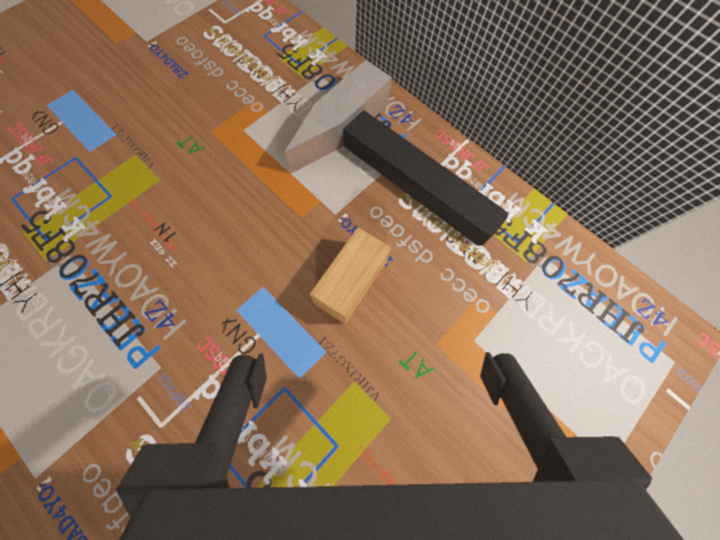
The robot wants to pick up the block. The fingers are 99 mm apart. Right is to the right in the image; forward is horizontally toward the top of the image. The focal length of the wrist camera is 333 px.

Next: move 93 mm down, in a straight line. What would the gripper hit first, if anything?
Nothing

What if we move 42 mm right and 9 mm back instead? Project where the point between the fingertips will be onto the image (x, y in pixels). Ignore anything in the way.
[469, 385]

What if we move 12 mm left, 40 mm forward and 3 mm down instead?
[348, 281]

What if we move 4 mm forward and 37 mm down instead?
[369, 360]

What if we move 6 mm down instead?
[373, 364]

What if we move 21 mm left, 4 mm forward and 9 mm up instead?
[327, 353]

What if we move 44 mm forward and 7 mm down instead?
[372, 277]

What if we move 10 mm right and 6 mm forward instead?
[397, 350]

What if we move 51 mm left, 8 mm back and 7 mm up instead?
[256, 384]
